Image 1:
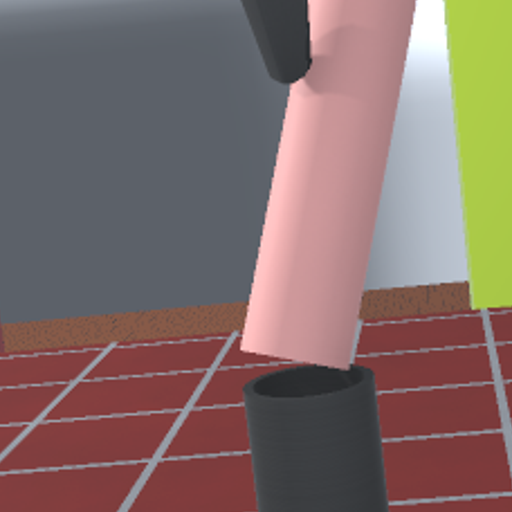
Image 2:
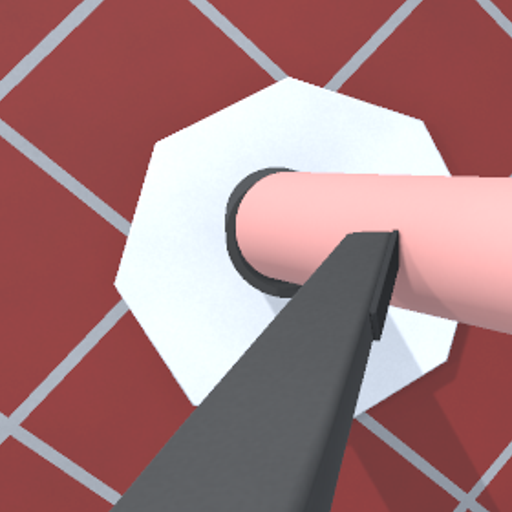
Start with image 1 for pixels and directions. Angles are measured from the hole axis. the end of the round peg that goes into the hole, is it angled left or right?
left
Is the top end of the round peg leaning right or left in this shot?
Right.
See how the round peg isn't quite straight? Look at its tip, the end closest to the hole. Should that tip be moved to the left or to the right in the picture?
Right
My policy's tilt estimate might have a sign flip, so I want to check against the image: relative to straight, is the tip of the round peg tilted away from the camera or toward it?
The tip is tilted toward the camera.
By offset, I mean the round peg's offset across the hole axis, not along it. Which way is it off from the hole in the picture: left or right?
Left
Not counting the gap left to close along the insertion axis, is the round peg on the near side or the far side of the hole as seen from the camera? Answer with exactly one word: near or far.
far
